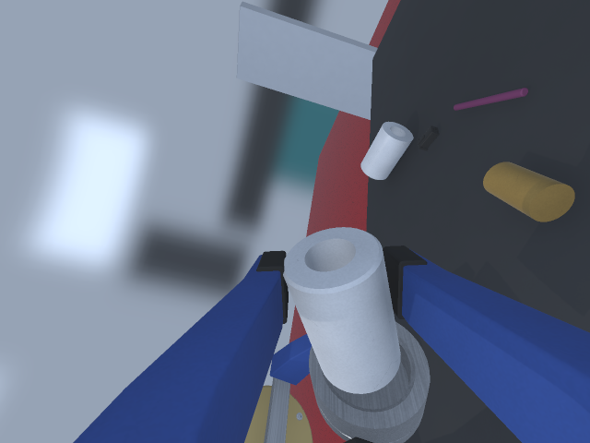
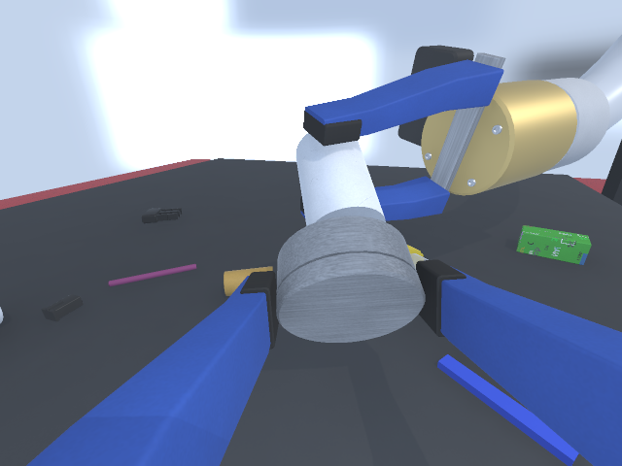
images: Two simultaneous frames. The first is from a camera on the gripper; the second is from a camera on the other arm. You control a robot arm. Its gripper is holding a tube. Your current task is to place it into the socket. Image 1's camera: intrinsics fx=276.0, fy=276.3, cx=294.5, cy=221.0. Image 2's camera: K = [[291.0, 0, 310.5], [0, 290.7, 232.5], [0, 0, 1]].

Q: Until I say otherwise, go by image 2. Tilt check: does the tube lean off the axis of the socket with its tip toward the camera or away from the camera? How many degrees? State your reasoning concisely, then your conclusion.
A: Tip at (346, 231)
50 mm back along its center line: (328, 156)
If it were straight, that would be at (334, 166)
The difference has a component of 11.5 px toward the camera
At about 1.54 px/mm, that's 11.5 / 1.54 = 7.5 mm
Its tail end leans asin(7.5 / 50) = 9° that way, so its tip points away from the camera
Final answer: Away, 9°

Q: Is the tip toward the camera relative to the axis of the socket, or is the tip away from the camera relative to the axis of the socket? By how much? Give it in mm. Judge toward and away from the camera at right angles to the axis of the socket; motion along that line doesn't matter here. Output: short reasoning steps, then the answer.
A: Image 2: tip at (346, 231), socket at (342, 261)
Image 1: tip at (358, 352), socket at (366, 360)
Let g be the gap along the axis, d the offset away from image 2's camera, and s the offset to the right in image 2
s ≈ 4.3 mm
In image 2 it looks 12.8 mm out along the axis: 0.81 g - 0.59 d + 0.01 s = 12.8
In image 1 it looks -3.3 mm across the axis (right is positive): 1.0 d - 0.06 s = -3.3
Solving: g = 13.5 mm, d = -3.0 mm
Final answer: Toward, 3.0 mm

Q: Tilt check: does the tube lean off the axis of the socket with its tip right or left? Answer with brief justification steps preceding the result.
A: Tip at (346, 231)
50 mm back along its center line: (328, 156)
If it were straight, that would be at (334, 166)
The difference has a component of 4.4 px left
At about 1.83 px/mm, that's 4.4 / 1.83 = 2.4 mm
Its tail end leans asin(2.4 / 50) = 3° that way, so its tip points right
Final answer: Right

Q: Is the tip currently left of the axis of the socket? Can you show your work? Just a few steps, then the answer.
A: Tip at (346, 231), socket at (342, 261)
Gap along the axis ≈ 13.6 mm
Pushed straight in, it lands at (351, 255)
Its miss has a component of 10.4 px right
Scale that way ≈ 2.41 px/mm
Offset = 10.4 / 2.41 = 4.3 mm
Final answer: No

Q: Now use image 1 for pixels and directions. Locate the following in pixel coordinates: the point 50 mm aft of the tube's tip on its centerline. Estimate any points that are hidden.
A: (332, 263)

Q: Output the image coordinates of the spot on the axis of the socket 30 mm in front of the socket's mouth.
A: (365, 320)

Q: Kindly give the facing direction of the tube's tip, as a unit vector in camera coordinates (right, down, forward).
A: [0.29, 0.84, 0.47]

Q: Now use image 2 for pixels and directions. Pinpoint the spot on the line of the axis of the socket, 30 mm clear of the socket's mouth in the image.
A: (334, 212)

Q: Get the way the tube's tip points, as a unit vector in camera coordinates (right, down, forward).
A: [0.13, 0.82, -0.56]

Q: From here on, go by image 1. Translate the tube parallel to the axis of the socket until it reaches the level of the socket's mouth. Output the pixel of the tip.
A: (358, 368)

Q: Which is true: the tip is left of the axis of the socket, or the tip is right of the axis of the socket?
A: Left

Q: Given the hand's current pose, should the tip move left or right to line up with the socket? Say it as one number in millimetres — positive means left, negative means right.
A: -3.4
